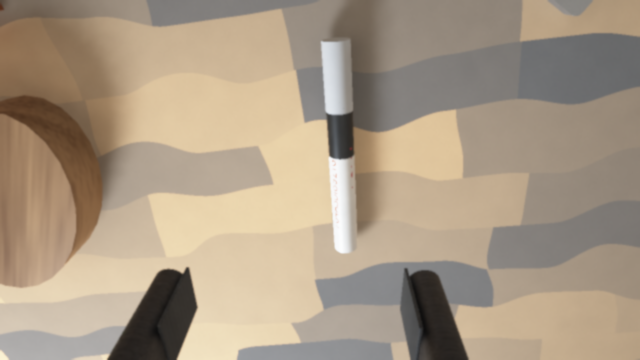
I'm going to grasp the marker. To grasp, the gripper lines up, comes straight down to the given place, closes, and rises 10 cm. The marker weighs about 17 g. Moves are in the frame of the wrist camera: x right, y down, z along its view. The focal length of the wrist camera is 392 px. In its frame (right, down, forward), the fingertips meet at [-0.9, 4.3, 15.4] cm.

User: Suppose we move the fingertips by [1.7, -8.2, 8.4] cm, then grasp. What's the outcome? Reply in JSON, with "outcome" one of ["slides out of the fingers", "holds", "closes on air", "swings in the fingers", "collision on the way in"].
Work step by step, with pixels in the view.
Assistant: Open fingertips: [266, 115] and [401, 114]
Their height above the table: 0.5 cm
Way in: clear.
The fingers overlap it by 1.1 cm from their tips.
Width at the pads: 1.7 cm
Once gripped, the pads press on it head-on.
Weight: about 17 g
Center of mass: [341, 155], 2.7 cm horizontally from the middle of where it's gripped
The pads can hold that.
Answer: {"outcome": "holds"}

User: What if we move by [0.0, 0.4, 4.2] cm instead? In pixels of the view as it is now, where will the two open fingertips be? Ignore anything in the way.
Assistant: [220, 272] and [384, 273]

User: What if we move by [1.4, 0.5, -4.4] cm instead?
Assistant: [192, 347] and [485, 350]
